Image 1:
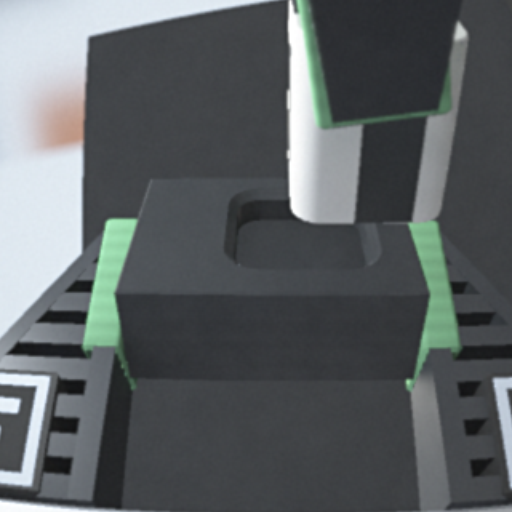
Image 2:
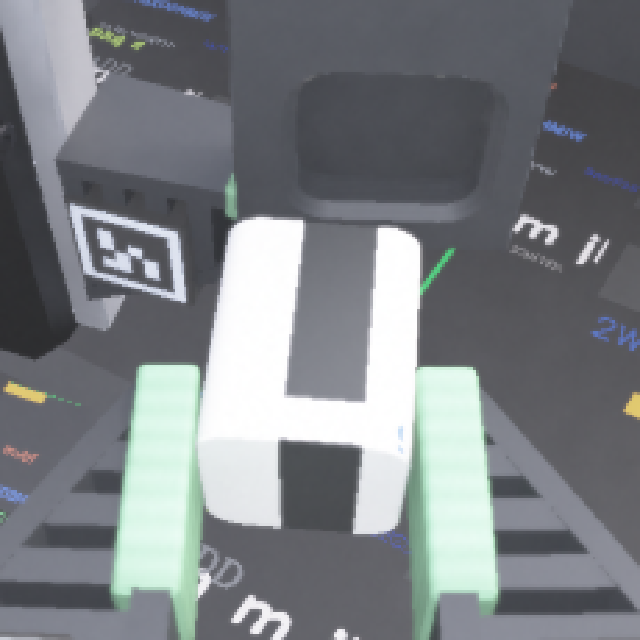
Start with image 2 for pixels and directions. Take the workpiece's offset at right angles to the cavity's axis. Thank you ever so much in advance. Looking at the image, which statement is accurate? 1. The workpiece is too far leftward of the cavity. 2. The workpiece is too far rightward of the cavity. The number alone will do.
1
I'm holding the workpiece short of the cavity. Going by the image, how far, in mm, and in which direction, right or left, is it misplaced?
7.1 mm, left
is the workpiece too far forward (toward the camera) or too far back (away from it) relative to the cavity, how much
too far back, 6.7 mm
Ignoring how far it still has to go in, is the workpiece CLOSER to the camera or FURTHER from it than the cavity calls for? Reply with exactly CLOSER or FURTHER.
FURTHER
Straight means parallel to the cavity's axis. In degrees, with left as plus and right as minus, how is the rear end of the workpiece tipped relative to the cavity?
+5°
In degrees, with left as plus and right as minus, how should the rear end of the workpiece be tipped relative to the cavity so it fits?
-5°
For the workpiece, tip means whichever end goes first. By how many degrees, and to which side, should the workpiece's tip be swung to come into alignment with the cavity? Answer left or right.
5 degrees, left
